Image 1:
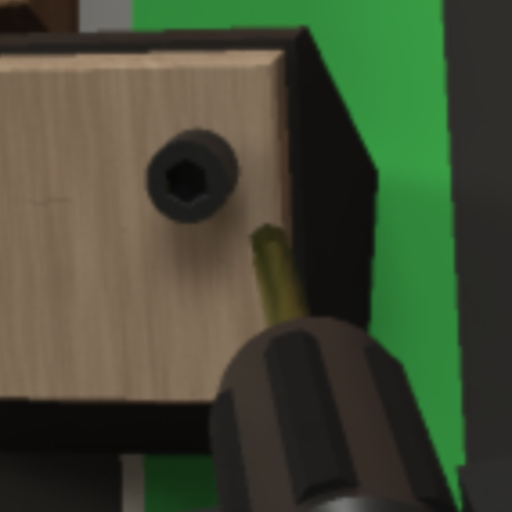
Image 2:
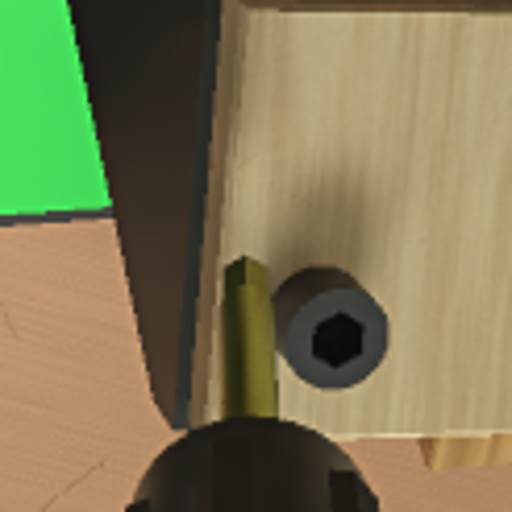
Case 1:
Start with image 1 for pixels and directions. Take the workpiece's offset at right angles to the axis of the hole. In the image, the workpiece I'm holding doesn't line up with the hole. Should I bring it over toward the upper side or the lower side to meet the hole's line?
upper
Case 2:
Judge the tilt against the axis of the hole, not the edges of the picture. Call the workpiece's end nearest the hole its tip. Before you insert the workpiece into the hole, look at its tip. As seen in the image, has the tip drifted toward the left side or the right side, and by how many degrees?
The left side, 15 degrees
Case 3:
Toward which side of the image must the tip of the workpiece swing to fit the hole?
Right
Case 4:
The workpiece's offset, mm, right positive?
11.6 mm
